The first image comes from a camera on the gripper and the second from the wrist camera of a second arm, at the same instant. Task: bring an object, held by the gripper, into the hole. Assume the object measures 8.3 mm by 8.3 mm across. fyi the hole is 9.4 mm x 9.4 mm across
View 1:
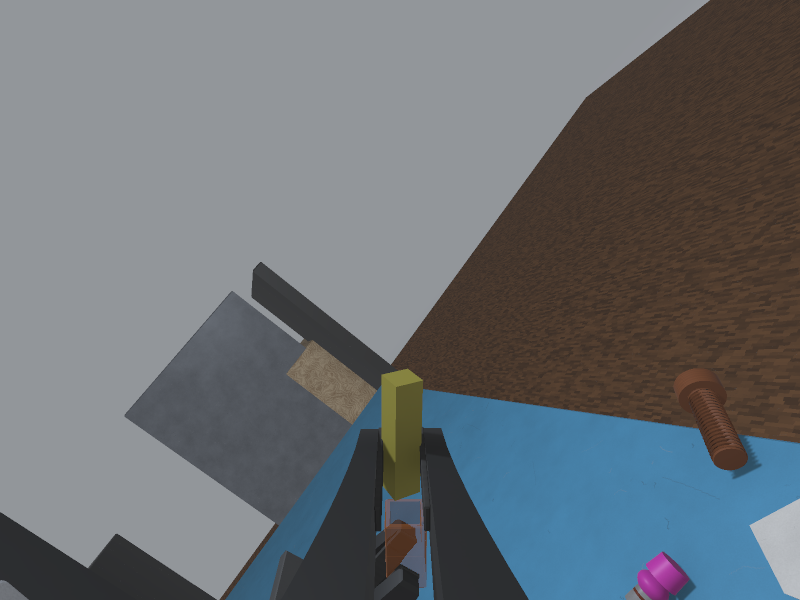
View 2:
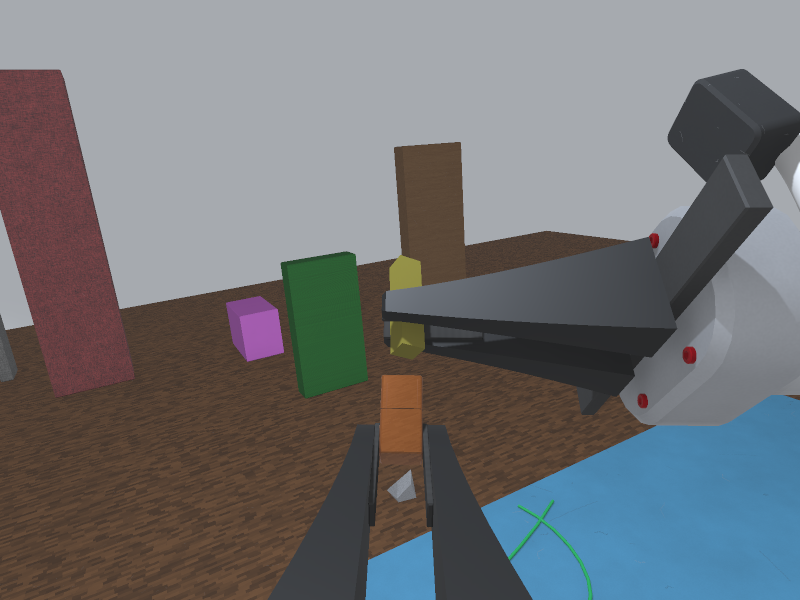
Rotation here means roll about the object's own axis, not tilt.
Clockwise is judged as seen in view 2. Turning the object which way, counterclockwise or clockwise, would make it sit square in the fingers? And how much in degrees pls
Counterclockwise, 29°

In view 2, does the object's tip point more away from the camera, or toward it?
Toward

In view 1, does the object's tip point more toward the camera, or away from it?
Away
